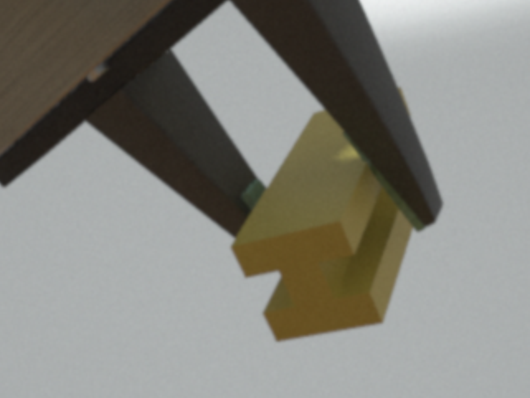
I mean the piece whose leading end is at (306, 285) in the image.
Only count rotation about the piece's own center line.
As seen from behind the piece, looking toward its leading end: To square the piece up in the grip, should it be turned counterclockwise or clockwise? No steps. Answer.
Clockwise
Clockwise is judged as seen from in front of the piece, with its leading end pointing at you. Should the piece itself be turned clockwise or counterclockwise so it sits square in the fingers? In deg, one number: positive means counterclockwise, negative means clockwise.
17
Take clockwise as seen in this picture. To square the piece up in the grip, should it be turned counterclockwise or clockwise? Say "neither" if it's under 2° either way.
Counterclockwise
